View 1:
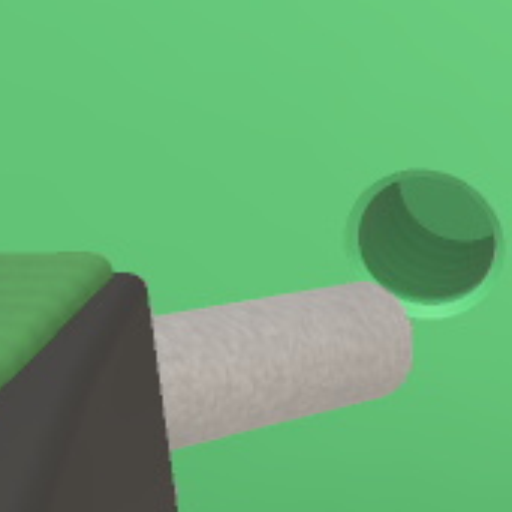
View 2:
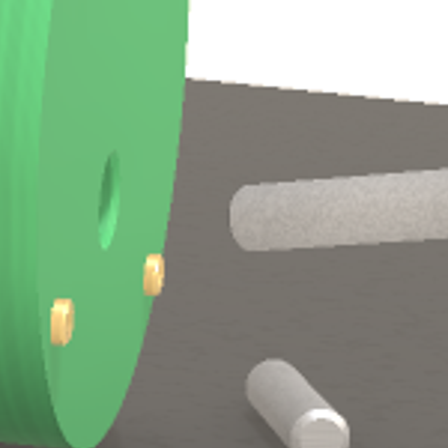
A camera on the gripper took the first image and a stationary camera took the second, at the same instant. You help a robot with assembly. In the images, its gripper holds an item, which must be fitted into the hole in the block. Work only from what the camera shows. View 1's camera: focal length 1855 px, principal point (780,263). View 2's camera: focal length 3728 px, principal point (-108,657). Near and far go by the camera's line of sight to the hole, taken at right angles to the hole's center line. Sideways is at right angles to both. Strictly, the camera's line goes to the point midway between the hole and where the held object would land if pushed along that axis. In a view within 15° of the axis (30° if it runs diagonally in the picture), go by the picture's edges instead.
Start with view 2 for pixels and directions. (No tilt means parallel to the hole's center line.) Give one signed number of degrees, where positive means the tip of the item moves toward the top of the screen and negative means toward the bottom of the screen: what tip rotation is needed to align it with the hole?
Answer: 7.3

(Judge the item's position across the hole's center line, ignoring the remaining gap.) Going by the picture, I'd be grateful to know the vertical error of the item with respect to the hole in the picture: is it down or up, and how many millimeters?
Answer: Down, 1 mm

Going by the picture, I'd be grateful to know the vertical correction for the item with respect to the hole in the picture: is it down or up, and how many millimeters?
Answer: Up, 1 mm

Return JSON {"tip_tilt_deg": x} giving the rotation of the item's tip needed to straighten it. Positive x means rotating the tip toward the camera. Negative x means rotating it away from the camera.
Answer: {"tip_tilt_deg": 28.9}

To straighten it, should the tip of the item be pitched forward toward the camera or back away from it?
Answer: The tip should be pitched forward toward the camera.

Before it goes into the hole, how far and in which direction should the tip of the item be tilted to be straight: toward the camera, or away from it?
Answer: 28.9° toward the camera
